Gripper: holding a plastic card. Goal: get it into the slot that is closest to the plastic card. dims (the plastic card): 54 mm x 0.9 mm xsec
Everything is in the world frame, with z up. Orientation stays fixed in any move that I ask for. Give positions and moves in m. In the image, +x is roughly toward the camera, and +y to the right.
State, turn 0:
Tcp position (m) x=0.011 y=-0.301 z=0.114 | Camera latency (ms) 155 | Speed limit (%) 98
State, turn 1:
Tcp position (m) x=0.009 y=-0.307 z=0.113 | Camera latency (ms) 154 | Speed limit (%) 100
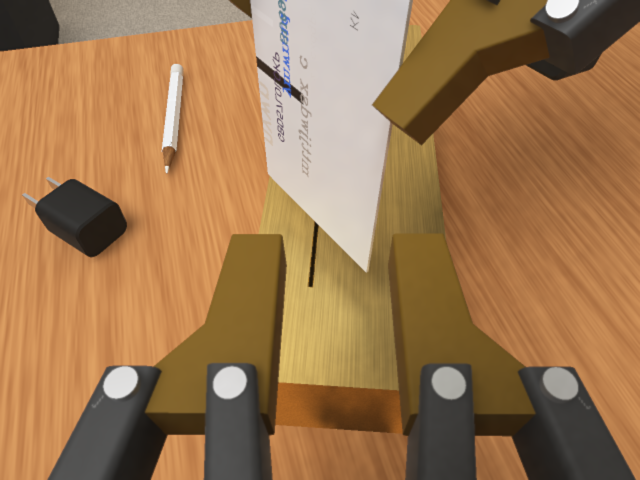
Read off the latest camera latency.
154 ms

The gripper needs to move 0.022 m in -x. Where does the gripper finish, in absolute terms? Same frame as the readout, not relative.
x=-0.013 y=-0.307 z=0.113

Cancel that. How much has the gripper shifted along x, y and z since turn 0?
x=-0.002 y=-0.006 z=-0.001
